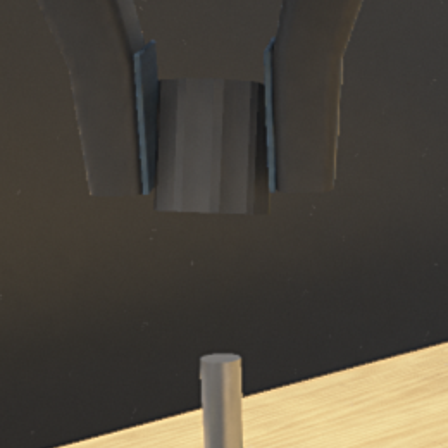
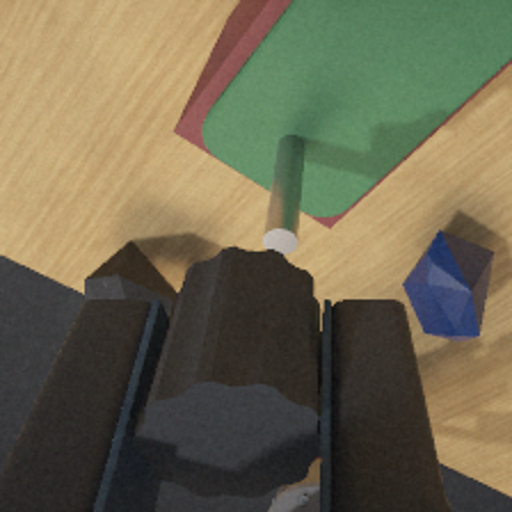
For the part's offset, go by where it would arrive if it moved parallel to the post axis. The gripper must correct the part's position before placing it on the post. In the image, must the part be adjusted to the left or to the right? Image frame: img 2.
To the right
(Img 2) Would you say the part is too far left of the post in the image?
Yes
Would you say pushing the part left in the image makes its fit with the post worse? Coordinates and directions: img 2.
Yes
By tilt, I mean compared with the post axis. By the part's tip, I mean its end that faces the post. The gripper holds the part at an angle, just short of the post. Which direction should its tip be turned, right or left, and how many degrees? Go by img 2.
Right, 2 degrees
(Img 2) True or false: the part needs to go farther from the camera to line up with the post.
True
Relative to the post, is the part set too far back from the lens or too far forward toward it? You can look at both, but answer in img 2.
Too far forward toward the lens, 9 mm.
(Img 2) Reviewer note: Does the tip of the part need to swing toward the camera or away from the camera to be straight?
The tip needs to swing 8° toward the camera.
